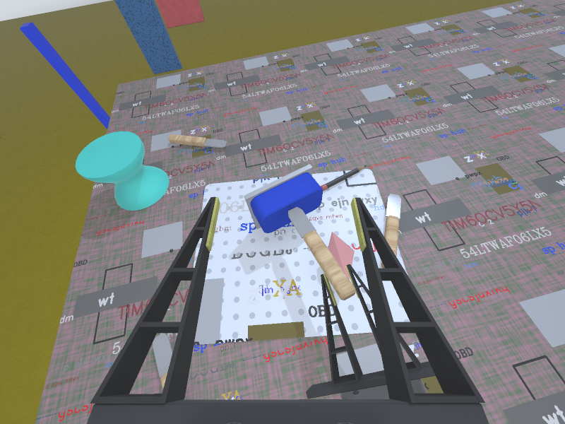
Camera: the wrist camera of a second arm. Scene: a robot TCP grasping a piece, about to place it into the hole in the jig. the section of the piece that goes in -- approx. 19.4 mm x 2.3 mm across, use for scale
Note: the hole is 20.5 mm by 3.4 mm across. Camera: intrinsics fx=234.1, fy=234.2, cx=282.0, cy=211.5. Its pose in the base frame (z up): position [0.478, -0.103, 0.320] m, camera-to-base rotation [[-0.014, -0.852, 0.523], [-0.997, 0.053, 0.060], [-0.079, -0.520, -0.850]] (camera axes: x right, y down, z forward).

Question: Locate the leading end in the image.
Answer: (292, 209)
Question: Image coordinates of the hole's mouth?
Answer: (285, 211)
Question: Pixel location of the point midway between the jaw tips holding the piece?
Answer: (335, 269)
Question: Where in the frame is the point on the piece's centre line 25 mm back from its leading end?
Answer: (301, 223)
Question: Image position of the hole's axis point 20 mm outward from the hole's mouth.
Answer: (293, 223)
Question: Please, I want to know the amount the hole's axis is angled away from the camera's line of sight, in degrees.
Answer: 61
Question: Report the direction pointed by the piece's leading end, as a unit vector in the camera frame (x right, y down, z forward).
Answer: [-0.42, -0.69, 0.59]
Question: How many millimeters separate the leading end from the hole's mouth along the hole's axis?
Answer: 1.9 mm
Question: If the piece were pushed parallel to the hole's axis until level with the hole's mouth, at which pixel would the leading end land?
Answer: (291, 207)
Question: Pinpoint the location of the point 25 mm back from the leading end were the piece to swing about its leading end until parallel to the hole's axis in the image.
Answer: (302, 223)
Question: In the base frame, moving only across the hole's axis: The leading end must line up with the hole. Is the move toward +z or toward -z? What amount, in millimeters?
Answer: Unclear from this view: somewhere between 8.0 mm -z and 3.0 mm +z. A closer look or another angle would help.
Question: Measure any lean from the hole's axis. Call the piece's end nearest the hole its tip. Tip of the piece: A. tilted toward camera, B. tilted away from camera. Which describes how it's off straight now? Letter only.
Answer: B
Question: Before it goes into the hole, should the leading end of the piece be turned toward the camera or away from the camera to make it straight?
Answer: toward
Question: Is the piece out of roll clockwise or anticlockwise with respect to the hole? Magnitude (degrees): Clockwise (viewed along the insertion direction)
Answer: Unclear from this view: somewhere between 22° clockwise and 9° anticlockwise. A closer look or another angle would help.
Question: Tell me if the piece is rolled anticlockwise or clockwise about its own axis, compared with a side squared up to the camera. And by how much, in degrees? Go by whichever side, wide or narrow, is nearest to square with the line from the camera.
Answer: Hard to tell from this view: probably between 33° clockwise and 2° clockwise. A closer look or another angle would help.
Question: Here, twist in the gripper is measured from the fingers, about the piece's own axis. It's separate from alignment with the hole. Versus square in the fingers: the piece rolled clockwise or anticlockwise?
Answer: clockwise
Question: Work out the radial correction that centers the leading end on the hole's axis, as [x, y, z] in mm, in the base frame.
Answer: [-4.2, 7.9, -1.8]
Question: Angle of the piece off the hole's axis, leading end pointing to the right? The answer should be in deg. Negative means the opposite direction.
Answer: 1
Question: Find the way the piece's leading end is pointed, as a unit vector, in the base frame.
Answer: [0.90, 0.42, -0.11]
